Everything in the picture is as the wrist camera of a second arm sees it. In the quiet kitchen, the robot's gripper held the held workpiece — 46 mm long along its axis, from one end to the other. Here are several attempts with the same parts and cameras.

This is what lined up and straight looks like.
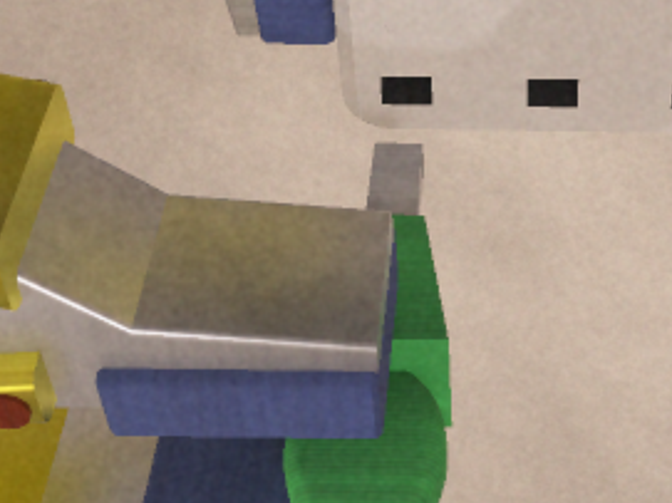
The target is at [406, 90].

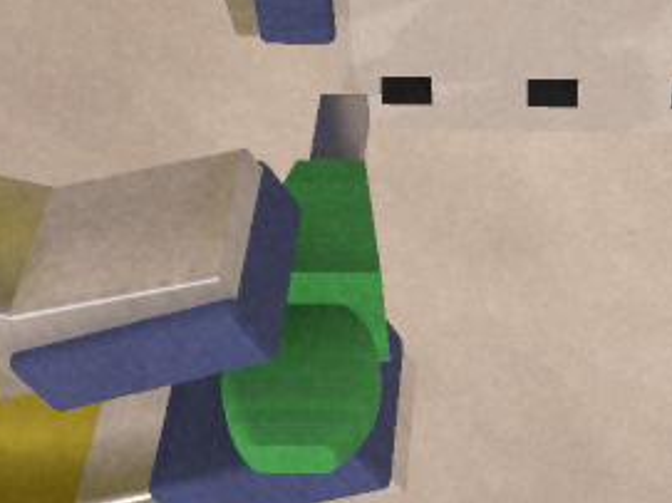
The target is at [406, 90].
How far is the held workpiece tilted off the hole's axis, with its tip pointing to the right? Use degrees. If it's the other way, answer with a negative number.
0
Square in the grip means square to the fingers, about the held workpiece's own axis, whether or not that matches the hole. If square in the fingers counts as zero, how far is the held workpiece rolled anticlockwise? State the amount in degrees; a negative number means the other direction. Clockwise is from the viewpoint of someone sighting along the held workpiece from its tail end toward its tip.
-22
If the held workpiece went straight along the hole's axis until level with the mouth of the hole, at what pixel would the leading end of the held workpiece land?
[348, 88]

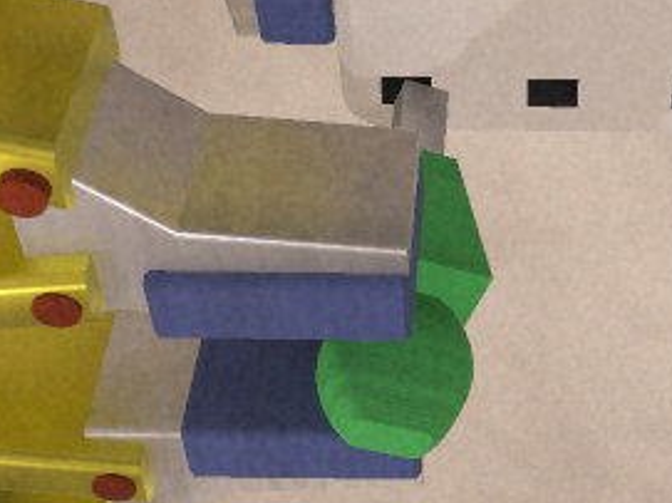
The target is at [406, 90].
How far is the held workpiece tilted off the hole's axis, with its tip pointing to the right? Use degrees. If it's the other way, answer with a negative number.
0
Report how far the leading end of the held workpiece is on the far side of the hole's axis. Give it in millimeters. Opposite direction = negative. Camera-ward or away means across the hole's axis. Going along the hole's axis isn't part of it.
+0.5
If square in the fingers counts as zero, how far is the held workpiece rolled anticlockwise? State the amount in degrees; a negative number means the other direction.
-21
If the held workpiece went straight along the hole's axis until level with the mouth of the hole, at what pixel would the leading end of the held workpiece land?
[421, 95]
